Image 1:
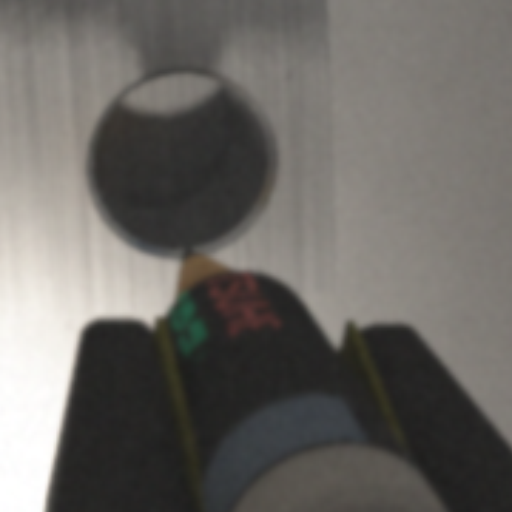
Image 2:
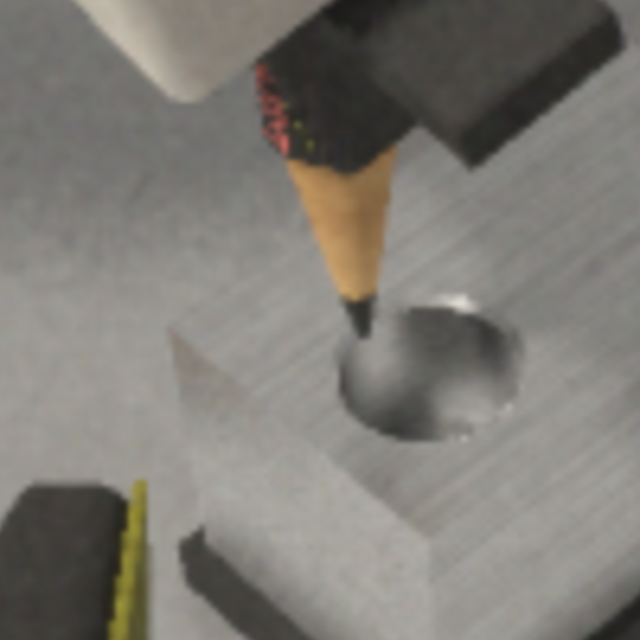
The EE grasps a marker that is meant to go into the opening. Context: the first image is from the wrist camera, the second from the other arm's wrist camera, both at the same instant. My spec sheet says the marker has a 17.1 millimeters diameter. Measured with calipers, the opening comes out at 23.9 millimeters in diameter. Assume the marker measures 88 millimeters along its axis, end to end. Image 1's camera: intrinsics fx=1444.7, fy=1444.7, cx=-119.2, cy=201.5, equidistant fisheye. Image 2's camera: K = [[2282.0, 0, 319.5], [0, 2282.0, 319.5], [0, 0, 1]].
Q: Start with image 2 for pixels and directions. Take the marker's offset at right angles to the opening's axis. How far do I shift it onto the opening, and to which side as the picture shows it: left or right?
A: 8.0 mm to the right
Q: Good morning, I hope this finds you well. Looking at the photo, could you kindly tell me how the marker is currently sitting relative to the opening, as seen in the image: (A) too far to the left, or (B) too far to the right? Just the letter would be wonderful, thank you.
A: A
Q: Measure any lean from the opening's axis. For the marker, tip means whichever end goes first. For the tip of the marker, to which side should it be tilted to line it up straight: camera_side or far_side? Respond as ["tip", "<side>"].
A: ["tip", "far_side"]
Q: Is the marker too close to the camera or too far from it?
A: Too close
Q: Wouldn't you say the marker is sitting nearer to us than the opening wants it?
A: Yes
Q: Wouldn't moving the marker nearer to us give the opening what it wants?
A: No
